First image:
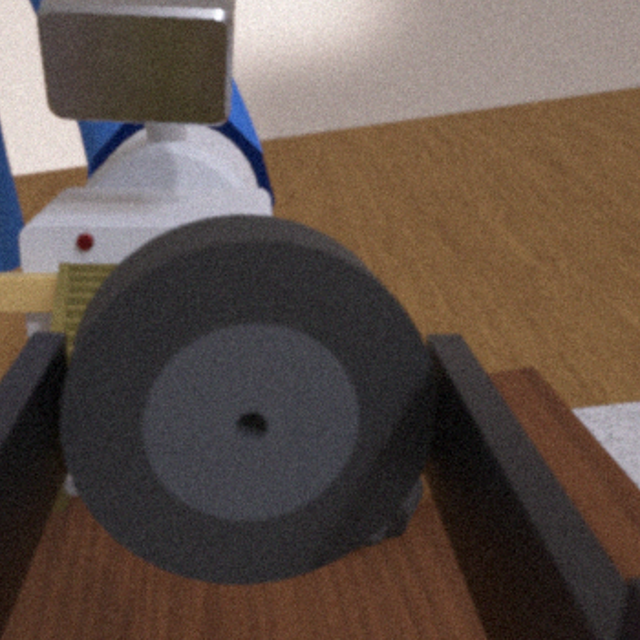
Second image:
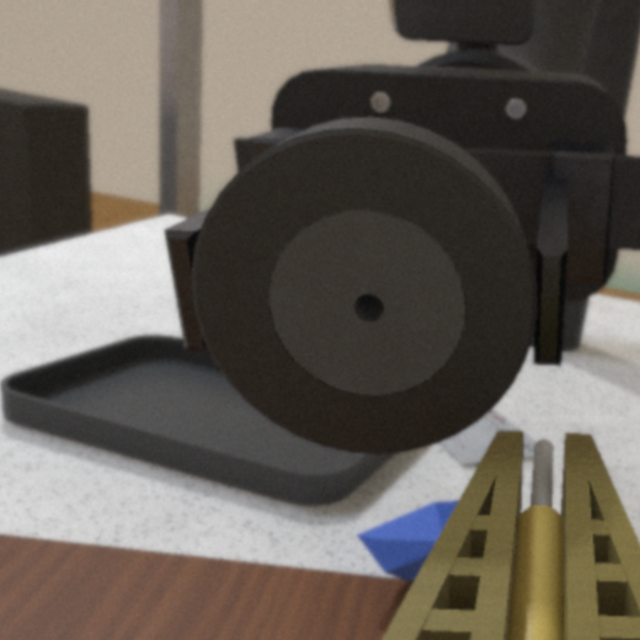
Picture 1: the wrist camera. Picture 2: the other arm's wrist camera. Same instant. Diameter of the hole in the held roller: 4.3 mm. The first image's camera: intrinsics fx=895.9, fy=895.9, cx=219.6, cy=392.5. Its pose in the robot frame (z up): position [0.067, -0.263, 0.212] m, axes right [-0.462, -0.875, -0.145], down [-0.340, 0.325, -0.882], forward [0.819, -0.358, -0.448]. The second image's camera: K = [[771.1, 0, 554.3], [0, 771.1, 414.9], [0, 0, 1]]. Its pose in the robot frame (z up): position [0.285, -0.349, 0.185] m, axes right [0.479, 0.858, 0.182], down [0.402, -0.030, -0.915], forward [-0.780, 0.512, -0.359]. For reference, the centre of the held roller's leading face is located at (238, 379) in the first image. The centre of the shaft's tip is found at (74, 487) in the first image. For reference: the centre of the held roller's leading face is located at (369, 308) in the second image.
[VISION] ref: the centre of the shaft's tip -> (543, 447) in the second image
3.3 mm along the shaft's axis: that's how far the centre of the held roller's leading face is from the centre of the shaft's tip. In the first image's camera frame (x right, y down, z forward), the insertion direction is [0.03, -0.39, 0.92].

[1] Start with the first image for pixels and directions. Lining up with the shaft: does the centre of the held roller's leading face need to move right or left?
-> left

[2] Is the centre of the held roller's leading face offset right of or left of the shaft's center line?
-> right

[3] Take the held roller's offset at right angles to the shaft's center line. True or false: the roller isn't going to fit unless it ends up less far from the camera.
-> False

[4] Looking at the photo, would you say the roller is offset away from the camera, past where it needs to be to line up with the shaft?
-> No

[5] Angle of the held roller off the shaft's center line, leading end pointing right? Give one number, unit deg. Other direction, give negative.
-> -6

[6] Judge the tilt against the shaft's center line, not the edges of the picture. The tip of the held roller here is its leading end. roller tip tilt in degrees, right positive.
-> -6
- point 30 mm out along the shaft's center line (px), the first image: (33, 597)
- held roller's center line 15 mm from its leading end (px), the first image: (250, 421)
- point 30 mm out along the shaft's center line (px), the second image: (547, 373)
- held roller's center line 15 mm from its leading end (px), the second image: (379, 280)
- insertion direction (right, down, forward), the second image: [-0.01, 0.43, -0.90]
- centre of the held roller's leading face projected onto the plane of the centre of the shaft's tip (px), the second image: (363, 315)
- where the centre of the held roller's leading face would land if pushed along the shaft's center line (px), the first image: (239, 371)
